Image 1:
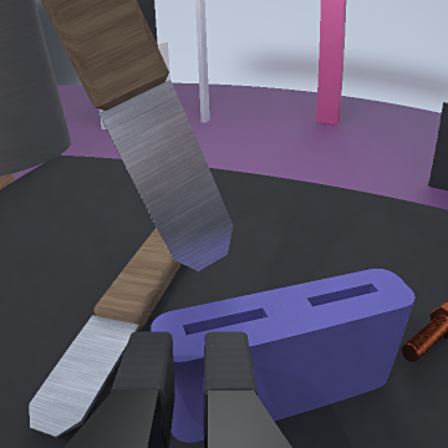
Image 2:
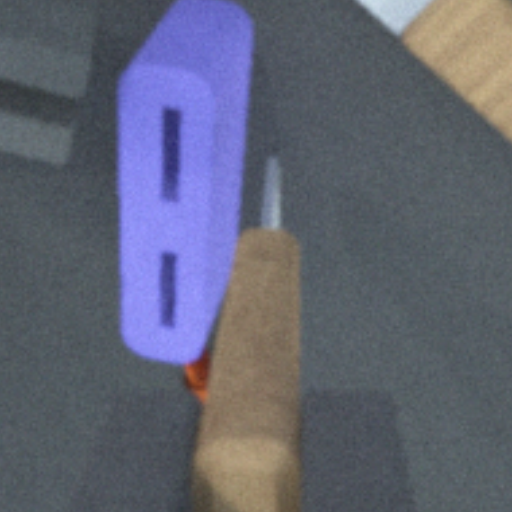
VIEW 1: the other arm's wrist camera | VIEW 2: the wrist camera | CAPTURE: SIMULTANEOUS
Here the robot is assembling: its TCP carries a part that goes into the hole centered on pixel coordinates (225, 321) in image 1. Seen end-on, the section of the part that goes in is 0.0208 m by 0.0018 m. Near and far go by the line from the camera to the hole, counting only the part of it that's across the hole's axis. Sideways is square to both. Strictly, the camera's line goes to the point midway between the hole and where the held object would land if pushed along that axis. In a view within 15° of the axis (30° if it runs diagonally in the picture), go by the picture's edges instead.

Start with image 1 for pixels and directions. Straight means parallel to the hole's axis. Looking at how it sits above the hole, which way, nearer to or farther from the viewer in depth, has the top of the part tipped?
Away from the viewer
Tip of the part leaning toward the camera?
Yes
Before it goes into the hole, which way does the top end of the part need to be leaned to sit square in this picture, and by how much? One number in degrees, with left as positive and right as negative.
-20°
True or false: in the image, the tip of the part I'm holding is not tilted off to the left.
True
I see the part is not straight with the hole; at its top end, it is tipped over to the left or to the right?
It is tipped to the left.
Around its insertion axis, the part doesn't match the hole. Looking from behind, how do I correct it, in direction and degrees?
Clockwise by 8°
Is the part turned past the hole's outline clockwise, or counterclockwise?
counterclockwise
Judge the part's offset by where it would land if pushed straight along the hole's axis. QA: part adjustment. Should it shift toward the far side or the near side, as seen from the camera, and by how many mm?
Near side, 23.6 mm
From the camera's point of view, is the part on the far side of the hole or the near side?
The far side
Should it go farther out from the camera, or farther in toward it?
Farther in toward the camera, 23.6 mm.
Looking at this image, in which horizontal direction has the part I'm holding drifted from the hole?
To the left.
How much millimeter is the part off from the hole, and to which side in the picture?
3.4 mm to the left
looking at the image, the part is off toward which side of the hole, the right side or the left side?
the left side
